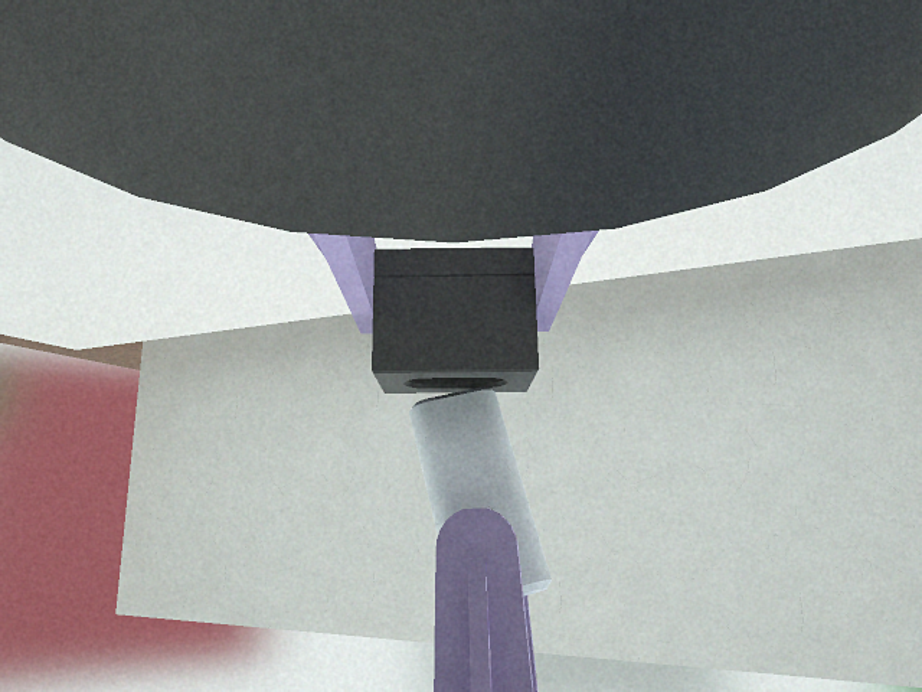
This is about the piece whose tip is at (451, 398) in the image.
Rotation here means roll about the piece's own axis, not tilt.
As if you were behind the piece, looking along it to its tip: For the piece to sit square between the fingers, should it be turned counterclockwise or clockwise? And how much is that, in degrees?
counterclockwise, 14°
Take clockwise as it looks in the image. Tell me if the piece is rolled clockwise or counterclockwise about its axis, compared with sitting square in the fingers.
clockwise
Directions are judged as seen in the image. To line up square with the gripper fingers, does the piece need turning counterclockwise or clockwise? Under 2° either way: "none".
counterclockwise
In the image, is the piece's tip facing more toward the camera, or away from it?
away
